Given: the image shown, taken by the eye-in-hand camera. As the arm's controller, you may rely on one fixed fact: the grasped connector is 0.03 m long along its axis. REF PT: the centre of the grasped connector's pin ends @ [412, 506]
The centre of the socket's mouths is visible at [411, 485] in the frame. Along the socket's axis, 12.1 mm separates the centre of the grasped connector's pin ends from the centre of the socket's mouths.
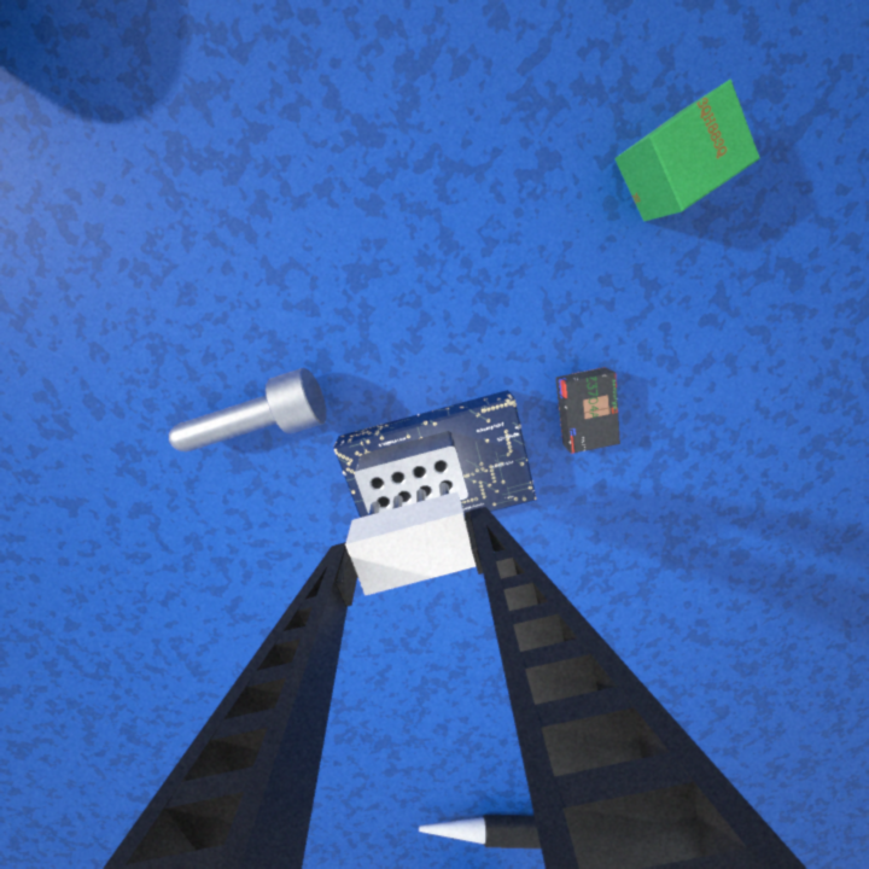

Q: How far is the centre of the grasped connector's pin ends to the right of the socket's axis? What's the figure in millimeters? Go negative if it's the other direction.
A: 0.4
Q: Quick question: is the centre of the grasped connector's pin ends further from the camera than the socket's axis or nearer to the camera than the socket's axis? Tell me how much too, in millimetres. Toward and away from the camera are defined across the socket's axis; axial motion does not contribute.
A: further, 2.2 mm
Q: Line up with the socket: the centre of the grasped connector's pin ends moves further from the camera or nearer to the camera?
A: nearer
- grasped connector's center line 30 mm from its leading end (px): [412, 555]
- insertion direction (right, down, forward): [-0.02, -0.33, 0.94]
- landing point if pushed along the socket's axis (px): [412, 490]
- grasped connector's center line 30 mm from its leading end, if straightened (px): [411, 559]
